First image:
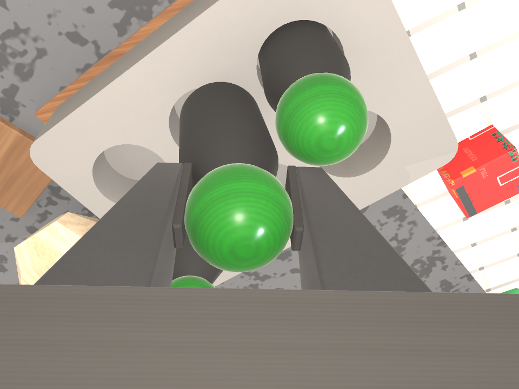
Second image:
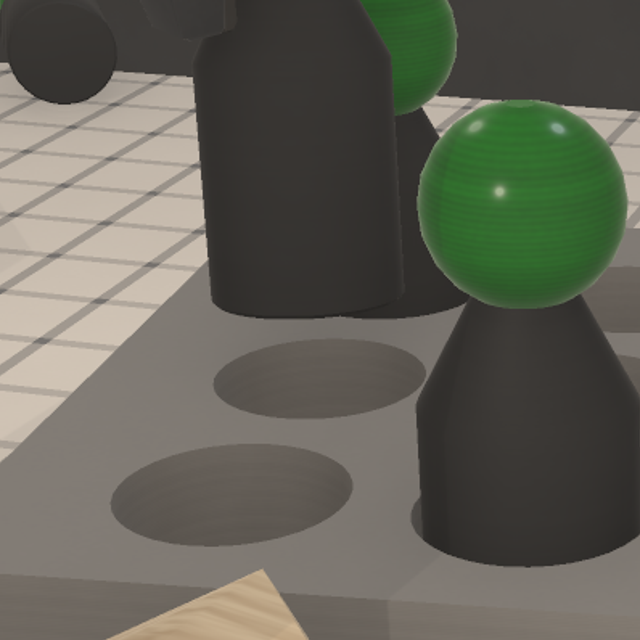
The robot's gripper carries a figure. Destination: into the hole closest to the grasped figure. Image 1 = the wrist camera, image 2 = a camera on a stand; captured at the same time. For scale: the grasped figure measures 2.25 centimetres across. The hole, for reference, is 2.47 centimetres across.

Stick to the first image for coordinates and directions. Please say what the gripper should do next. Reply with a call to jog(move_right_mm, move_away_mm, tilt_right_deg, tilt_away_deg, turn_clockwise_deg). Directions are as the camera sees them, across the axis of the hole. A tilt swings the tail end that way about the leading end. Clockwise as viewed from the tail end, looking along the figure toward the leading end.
jog(-2.8, 5.6, -4, 6, 0)
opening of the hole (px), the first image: (210, 125)
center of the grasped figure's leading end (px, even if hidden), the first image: (220, 121)
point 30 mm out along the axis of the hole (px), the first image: (207, 183)
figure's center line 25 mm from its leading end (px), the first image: (228, 160)
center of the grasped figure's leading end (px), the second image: (309, 298)
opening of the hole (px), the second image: (320, 377)
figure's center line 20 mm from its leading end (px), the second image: (297, 129)
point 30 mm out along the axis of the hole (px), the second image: (302, 129)
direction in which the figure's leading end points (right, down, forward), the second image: [0.01, 0.95, 0.30]
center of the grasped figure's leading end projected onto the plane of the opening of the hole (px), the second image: (313, 357)
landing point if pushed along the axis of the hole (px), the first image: (220, 108)

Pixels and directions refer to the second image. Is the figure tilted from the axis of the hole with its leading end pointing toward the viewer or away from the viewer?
toward

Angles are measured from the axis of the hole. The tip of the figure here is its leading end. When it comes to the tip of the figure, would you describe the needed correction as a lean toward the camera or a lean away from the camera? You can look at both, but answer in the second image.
Away
